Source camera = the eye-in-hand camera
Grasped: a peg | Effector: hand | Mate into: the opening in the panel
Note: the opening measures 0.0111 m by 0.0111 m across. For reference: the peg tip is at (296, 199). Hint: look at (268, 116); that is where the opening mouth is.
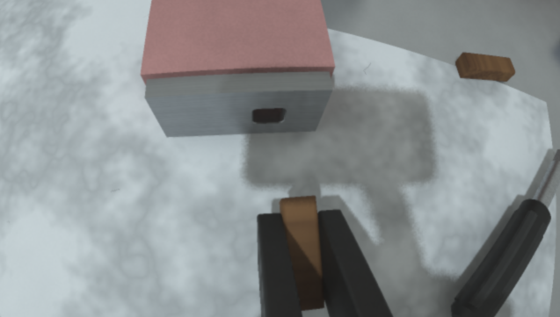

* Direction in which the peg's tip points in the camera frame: [-0.06, -0.95, 0.30]

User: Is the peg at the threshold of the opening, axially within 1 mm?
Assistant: No
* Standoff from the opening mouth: 30.5 mm
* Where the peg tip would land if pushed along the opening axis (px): (288, 110)
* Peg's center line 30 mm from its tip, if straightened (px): (303, 298)

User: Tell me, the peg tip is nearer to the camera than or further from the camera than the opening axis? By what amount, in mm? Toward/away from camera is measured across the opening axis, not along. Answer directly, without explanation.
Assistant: Nearer, 3.4 mm

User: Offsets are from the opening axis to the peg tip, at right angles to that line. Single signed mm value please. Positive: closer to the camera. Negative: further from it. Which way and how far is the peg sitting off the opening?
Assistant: 3.4

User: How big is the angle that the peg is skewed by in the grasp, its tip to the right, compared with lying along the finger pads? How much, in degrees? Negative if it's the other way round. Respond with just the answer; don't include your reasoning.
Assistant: -1.4

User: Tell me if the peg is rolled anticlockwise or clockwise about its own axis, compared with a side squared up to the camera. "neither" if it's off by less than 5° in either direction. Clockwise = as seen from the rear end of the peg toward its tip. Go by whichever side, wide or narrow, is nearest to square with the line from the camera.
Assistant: Clockwise

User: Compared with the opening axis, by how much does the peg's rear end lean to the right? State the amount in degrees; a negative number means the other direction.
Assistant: 1.0
